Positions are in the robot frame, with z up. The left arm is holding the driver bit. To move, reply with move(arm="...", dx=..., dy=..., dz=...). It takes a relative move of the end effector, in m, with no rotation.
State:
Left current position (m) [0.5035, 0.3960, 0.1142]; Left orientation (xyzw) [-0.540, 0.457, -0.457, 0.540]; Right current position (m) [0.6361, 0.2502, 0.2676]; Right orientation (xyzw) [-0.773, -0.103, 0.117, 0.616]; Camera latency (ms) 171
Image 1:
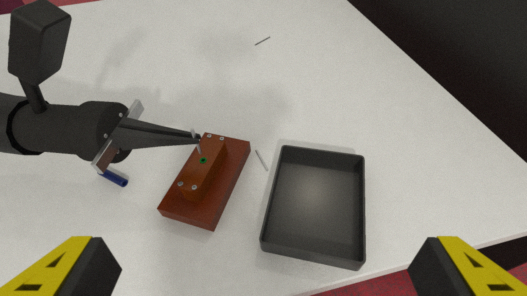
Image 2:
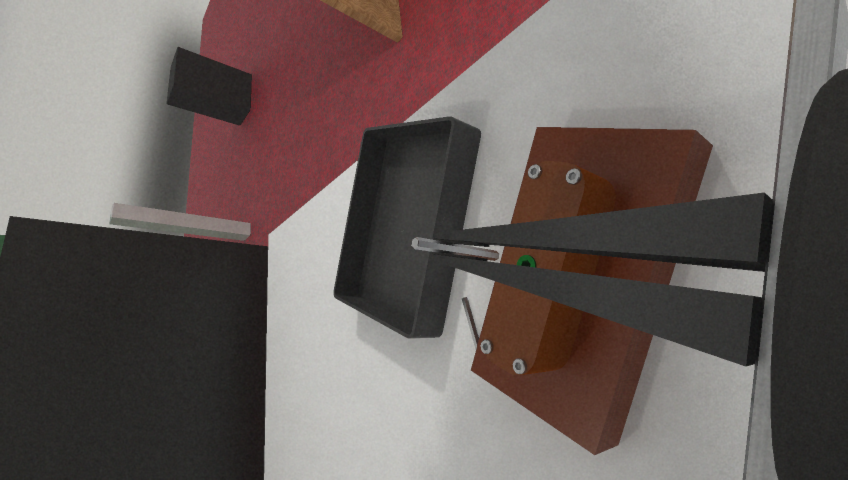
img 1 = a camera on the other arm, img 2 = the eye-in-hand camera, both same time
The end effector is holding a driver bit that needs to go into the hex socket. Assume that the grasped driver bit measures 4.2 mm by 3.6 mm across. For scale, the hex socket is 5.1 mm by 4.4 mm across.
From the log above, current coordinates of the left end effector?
[0.5035, 0.3960, 0.1142]
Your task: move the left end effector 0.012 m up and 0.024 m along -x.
move(arm="left", dx=-0.0240, dy=0.0000, dz=0.0120)
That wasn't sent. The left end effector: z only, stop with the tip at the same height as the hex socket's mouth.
move(arm="left", dx=0.0000, dy=0.0000, dz=-0.0170)
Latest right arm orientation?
[-0.773, -0.103, 0.117, 0.616]
